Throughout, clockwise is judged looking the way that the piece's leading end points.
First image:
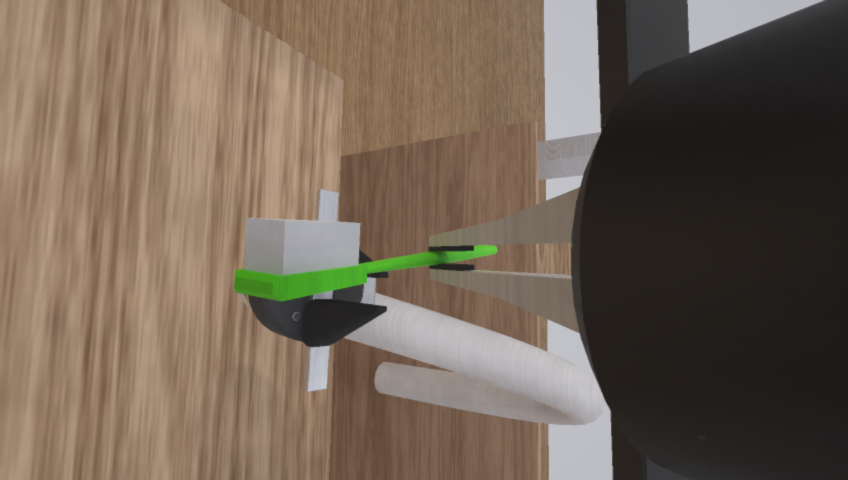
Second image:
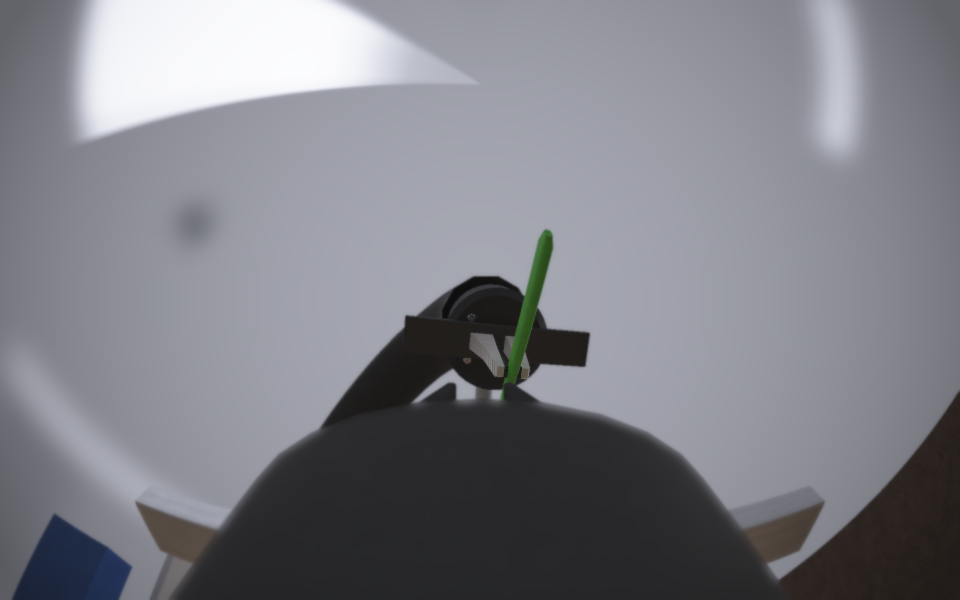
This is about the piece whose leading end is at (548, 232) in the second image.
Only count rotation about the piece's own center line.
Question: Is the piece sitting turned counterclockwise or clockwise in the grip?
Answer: clockwise

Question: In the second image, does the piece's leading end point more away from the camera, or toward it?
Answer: toward
